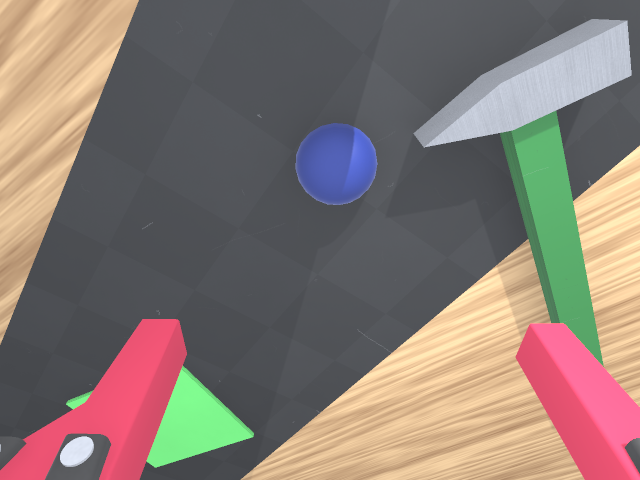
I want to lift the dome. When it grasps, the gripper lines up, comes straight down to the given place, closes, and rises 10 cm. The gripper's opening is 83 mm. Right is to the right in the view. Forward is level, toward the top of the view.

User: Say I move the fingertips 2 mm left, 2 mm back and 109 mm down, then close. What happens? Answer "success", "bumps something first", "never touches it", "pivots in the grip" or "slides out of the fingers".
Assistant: slides out of the fingers

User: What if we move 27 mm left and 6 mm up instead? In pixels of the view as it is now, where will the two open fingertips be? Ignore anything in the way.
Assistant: (57, 357) and (417, 361)

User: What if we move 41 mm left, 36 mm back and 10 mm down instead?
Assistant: (86, 394) and (348, 397)

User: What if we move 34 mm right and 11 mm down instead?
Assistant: (322, 306) and (627, 310)

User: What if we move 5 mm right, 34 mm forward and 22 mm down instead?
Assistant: (203, 169) and (539, 175)

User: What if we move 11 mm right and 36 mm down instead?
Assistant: (250, 254) and (503, 258)

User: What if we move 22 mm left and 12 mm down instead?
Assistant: (113, 304) and (419, 308)

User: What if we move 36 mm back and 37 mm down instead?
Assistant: (231, 332) and (450, 334)
